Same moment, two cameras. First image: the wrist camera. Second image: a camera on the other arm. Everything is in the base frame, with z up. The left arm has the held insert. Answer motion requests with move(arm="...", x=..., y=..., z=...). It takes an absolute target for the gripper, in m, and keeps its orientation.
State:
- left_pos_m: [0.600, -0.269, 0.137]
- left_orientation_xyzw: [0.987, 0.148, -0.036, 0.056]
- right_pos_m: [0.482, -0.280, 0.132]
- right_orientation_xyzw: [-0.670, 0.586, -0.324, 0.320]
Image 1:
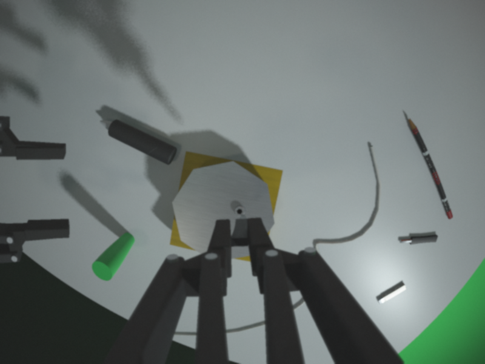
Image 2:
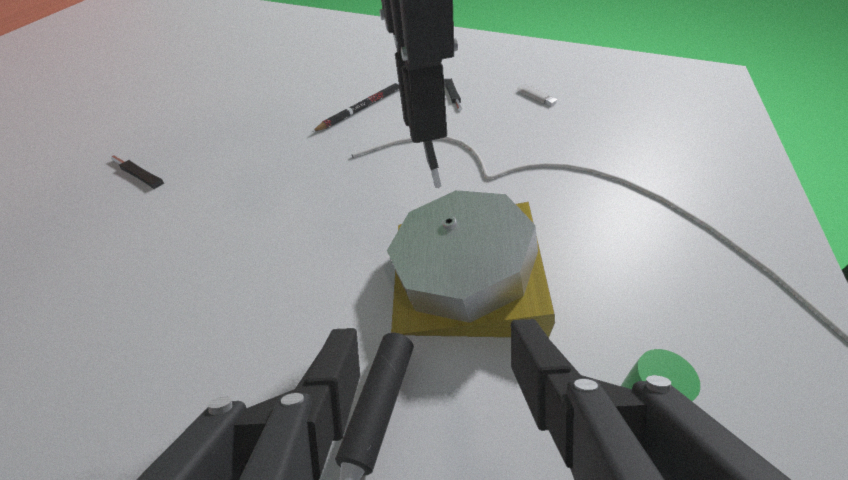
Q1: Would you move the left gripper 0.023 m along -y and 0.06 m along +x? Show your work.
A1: Now at [0.600, -0.269, 0.137]
Move by [0.060, -0.023, 0.000]
x: 0.600 + 0.060 = 0.660
y: -0.269 - 0.023 = -0.292
z: 0.137 + 0.000 = 0.137
=> move(arm="left", x=0.660, y=-0.292, z=0.137)
